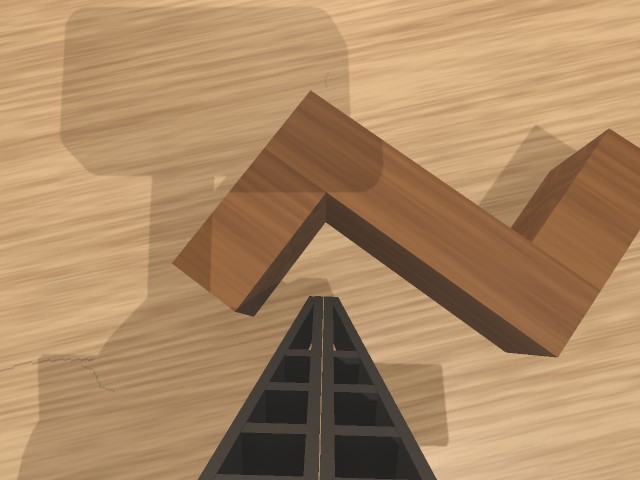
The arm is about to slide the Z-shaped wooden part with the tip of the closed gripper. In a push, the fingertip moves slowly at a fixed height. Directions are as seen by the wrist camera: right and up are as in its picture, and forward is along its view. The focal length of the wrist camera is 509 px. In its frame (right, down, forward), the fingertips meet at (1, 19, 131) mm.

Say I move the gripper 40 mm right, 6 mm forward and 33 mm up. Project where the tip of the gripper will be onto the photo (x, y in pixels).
(471, 186)

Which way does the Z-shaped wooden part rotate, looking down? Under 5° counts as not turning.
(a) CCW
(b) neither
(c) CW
b
